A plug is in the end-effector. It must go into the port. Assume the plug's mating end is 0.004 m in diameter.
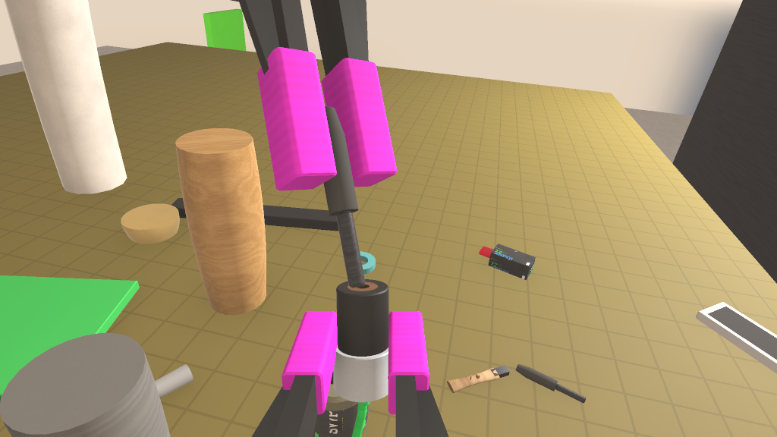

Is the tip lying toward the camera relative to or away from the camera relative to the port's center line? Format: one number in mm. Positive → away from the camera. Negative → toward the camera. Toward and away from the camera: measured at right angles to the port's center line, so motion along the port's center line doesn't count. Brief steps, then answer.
Tip at [357, 286], port at [362, 286]
Gap along the axis ≈ 9.7 mm
Pushed straight in, it lands at [358, 325]
Its miss has a component of 38.6 px toward the camera
Scale that way ≈ 1.27 px/mm
Offset = 38.6 / 1.27 = 30.4 mm
Final answer: -30.4
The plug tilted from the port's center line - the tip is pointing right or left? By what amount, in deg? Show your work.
Tip at [357, 286]
30 mm back along its center line: [335, 164]
If it were straight, that would be at [355, 158]
The difference has a component of 21.5 px left
At about 4.29 px/mm, that's 21.5 / 4.29 = 5.0 mm
Its back end leans asin(5.0 / 30) = 10° that way, so its tip points right
Final answer: 10° right
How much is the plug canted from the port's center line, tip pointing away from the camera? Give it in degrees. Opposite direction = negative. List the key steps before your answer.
If it were straight, the plug would be seen about 72° from end-on
It's seen about 88° from end-on
Its back end leans 88 - 72 = 16° away from the camera, so its tip points toward the camera
Final answer: -16
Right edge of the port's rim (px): [369, 286]
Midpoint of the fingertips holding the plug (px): [339, 181]
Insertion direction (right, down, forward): [0.00, 0.99, 0.15]
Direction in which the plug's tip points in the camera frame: [0.19, 0.98, -0.11]
